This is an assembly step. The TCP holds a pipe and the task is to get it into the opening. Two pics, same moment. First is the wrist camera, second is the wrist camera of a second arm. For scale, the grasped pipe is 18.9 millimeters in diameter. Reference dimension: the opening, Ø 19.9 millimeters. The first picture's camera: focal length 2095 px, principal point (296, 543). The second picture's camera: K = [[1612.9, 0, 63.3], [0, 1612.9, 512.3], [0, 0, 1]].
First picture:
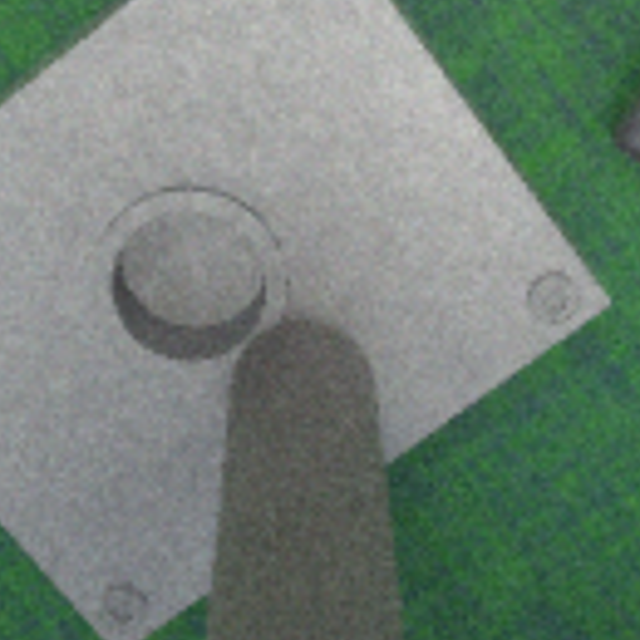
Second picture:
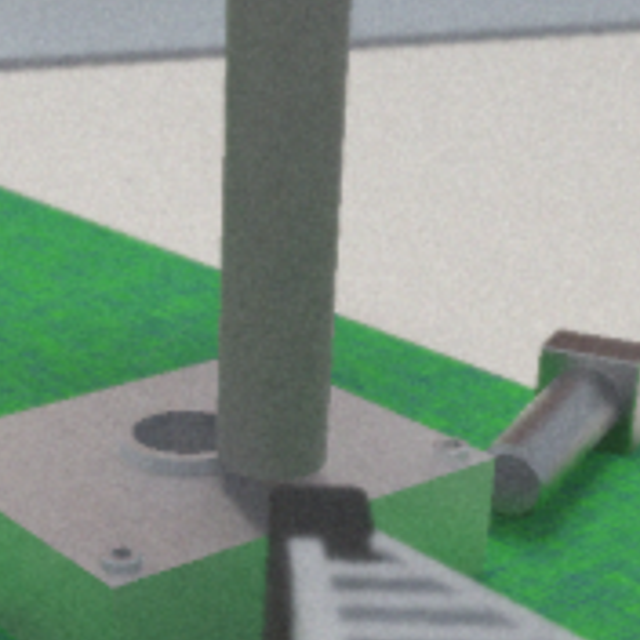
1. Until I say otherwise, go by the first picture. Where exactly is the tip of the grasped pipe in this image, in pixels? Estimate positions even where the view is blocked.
(302, 390)

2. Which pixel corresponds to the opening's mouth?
(189, 287)

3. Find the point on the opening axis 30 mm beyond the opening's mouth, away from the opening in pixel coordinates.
(176, 356)

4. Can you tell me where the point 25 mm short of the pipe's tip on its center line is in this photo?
(303, 456)

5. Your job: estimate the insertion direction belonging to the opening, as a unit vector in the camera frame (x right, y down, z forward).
[0.00, -0.38, 0.93]

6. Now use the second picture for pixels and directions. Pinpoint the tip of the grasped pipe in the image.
(271, 457)

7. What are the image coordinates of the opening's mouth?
(186, 431)

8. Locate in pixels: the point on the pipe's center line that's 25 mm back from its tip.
(276, 318)

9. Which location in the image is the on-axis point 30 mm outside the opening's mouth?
(189, 271)

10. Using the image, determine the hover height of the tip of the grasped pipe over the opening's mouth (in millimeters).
1.1

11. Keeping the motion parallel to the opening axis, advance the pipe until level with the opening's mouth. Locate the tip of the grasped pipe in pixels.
(270, 463)

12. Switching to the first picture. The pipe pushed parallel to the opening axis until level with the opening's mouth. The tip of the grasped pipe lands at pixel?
(302, 387)

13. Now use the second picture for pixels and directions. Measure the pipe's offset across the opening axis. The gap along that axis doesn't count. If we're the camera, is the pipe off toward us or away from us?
toward us

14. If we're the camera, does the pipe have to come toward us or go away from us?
away from us
